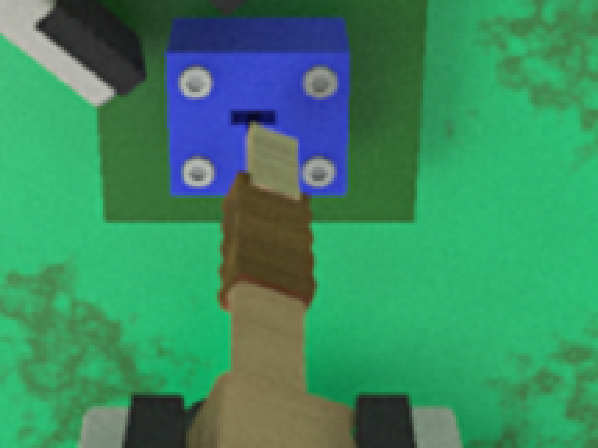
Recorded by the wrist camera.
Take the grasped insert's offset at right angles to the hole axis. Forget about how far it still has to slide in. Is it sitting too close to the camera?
Yes

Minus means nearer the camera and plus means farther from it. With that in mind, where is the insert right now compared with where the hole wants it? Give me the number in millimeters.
-1.1 mm

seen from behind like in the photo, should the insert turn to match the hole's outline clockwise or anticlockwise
anticlockwise

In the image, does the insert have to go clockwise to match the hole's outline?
No.

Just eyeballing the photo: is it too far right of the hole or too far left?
It's too far right.

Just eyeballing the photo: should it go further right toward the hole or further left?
It should go further left.

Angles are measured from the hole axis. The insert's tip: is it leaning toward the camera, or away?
toward

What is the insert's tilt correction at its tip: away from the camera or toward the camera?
The tip needs 7° away from the camera.

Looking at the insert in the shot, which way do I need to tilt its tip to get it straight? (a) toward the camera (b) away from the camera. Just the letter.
b
